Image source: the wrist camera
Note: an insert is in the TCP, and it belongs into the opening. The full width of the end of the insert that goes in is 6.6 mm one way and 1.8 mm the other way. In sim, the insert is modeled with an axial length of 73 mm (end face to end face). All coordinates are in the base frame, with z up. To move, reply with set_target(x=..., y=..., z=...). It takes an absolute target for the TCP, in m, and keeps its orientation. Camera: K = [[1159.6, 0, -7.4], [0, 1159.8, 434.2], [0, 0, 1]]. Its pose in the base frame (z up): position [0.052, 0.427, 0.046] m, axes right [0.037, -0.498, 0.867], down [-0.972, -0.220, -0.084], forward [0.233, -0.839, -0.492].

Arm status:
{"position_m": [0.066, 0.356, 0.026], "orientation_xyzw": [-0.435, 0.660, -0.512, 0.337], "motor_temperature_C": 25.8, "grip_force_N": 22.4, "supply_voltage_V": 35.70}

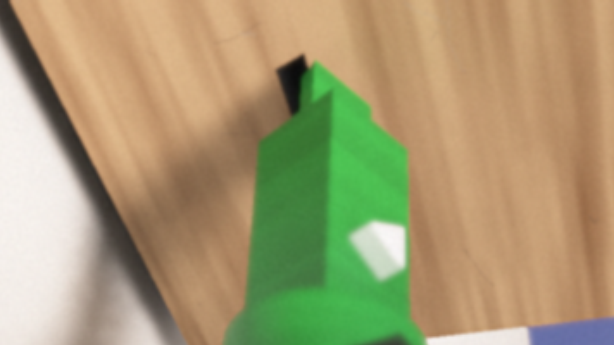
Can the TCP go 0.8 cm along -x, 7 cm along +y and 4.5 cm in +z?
set_target(x=0.058, y=0.426, z=0.071)
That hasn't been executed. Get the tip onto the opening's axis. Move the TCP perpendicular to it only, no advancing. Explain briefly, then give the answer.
Now at [0.066, 0.356, 0.026]
Move by [0.000, -0.001, -0.003]
x: 0.066 + 0.000 = 0.066
y: 0.356 - 0.001 = 0.355
z: 0.026 - 0.003 = 0.023
=> set_target(x=0.066, y=0.355, z=0.023)
